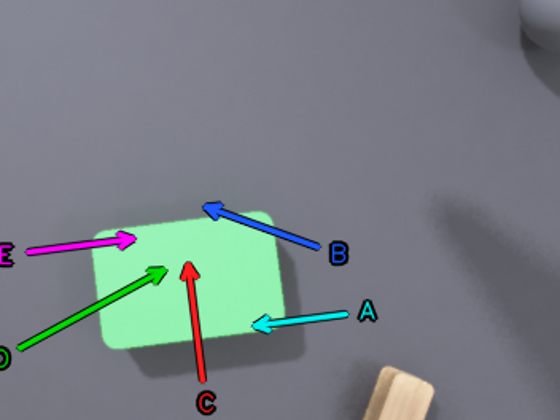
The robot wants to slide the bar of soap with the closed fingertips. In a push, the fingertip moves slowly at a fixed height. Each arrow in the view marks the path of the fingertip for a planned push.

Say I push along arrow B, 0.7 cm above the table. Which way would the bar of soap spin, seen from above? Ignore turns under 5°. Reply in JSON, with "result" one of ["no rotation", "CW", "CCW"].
{"result": "CCW"}
